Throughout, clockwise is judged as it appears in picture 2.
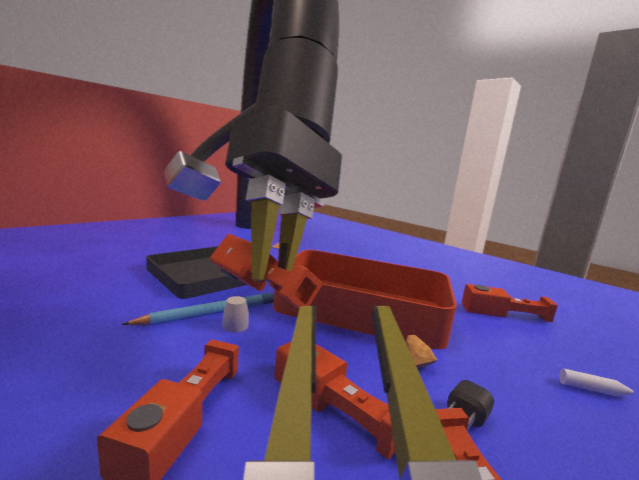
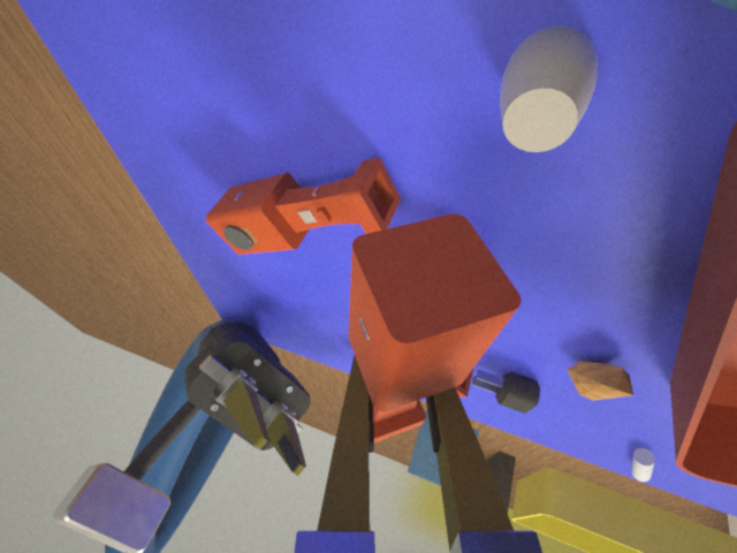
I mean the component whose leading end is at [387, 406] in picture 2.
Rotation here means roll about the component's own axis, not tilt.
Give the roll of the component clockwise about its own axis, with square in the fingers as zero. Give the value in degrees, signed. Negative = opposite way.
-20
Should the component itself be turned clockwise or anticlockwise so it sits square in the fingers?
Clockwise
